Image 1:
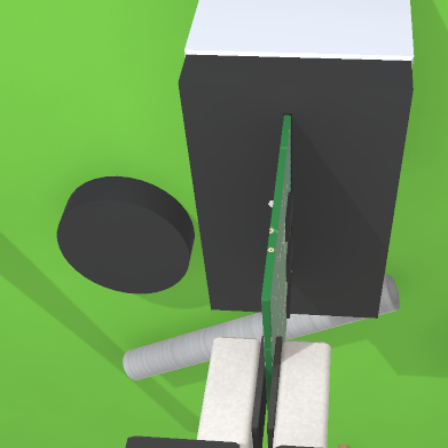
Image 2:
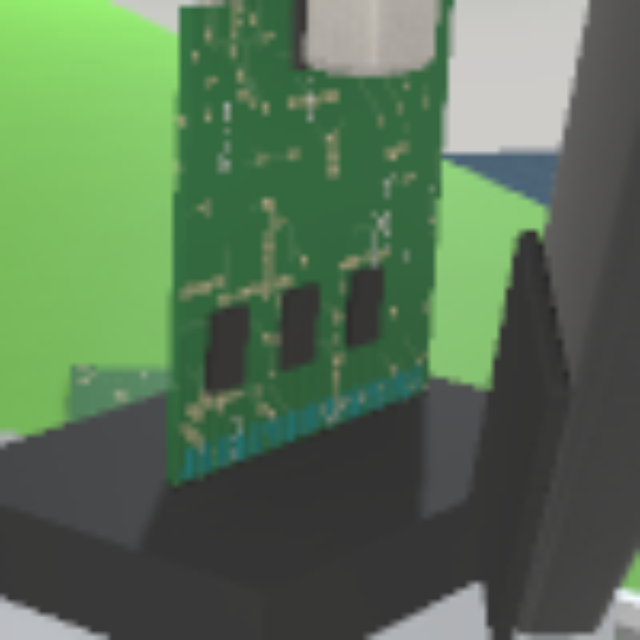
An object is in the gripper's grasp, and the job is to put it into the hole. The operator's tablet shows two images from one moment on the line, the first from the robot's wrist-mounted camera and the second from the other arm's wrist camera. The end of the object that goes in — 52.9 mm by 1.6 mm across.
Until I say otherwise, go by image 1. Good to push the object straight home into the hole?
Yes. It's lined up and straight, so slide it straight in.
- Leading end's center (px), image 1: x=288, y=204
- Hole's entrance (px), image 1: x=287, y=203
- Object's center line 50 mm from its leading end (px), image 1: x=271, y=365
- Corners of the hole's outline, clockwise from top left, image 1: x=282, y=114, x=292, y=114, x=292, y=274, x=284, y=274
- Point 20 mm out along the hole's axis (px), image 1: x=281, y=261
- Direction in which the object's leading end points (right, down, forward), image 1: [0.08, -0.79, 0.60]
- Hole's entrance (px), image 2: x=305, y=434
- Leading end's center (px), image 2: x=305, y=433
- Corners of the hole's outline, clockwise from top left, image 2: x=162, y=484, x=414, y=388, x=427, y=392, x=176, y=488
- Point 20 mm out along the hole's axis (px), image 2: x=313, y=278
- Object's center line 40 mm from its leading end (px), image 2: x=322, y=114
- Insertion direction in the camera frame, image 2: [-0.03, 0.96, 0.27]
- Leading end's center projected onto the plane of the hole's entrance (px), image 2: x=305, y=434
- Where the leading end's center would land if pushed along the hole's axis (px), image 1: x=288, y=203
